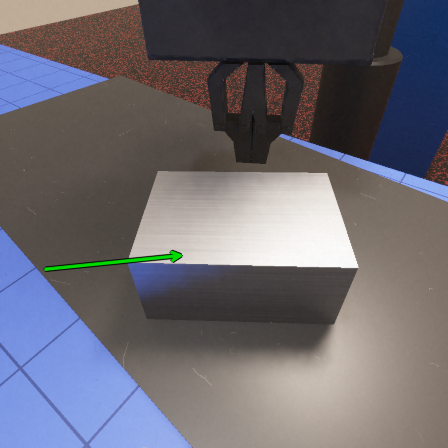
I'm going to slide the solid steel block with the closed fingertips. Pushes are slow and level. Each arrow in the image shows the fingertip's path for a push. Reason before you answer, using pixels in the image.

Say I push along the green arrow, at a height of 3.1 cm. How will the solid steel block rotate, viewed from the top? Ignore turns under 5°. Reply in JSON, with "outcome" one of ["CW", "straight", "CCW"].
Center of mass: (240, 243)
Path: (45, 269) to (180, 255)
Looking along the push, its line passes 1.3 cm right of the center of mass.
Pushing on the right turns it counterclockwise.
Answer: {"outcome": "CCW"}
